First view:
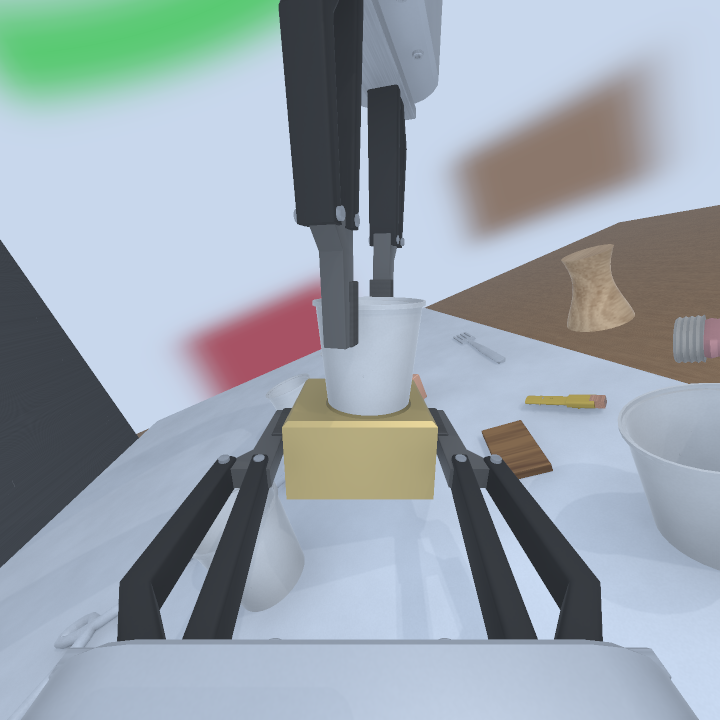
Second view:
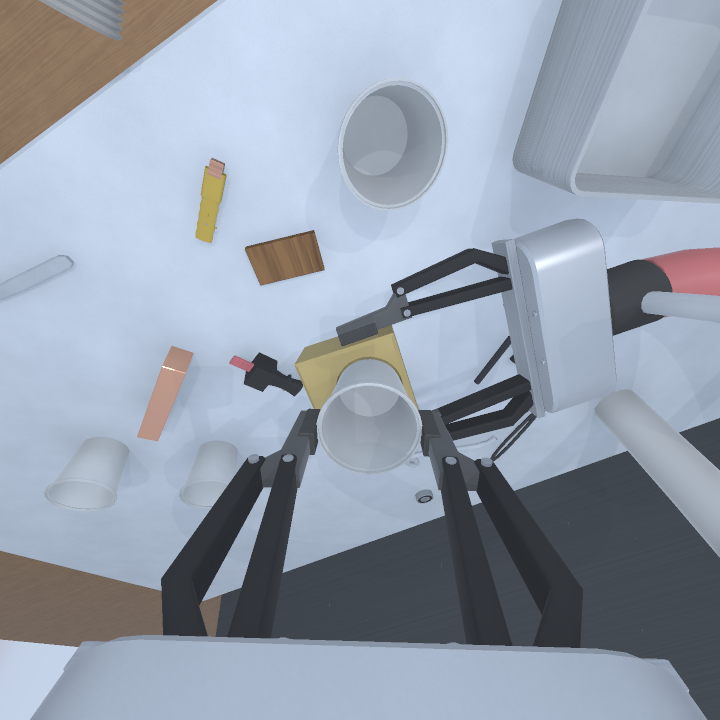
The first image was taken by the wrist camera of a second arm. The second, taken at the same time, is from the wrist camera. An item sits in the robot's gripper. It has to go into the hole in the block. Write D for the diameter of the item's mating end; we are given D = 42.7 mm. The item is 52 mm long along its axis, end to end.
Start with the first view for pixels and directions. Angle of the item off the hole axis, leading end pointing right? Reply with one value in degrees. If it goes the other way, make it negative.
0

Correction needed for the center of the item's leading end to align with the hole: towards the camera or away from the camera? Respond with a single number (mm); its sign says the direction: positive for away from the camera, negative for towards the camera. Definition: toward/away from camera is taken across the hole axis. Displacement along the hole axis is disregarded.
0

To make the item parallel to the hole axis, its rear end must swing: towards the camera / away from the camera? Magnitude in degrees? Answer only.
0°
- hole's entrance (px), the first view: (368, 401)
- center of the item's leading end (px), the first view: (368, 399)
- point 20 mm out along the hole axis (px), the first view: (368, 365)
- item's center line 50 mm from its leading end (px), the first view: (368, 304)
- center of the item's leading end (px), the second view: (369, 389)
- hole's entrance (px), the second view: (369, 388)
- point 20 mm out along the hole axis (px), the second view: (369, 401)
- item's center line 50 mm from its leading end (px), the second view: (369, 429)
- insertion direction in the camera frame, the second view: [0.03, -0.34, 0.94]
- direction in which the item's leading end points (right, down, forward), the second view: [0.03, -0.34, 0.94]
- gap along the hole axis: 1 mm
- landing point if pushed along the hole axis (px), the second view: (369, 388)
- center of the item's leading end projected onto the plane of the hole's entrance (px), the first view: (368, 401)
